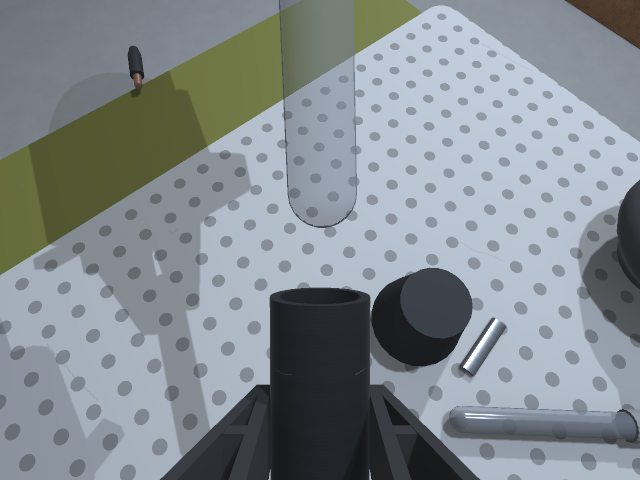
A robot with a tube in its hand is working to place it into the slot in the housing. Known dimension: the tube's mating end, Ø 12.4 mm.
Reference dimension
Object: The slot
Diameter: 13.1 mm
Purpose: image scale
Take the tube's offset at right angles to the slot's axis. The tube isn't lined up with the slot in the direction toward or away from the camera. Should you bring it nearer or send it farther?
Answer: Nearer

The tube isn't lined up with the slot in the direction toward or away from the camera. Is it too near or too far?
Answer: Too far

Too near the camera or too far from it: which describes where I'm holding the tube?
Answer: Too far from it.

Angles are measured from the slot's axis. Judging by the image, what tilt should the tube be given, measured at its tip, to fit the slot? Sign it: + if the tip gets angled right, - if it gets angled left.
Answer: -2°

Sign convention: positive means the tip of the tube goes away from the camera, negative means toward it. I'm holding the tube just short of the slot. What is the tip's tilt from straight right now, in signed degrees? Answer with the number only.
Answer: 6

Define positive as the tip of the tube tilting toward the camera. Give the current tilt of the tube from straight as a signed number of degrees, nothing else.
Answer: -6

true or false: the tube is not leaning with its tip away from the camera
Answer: false
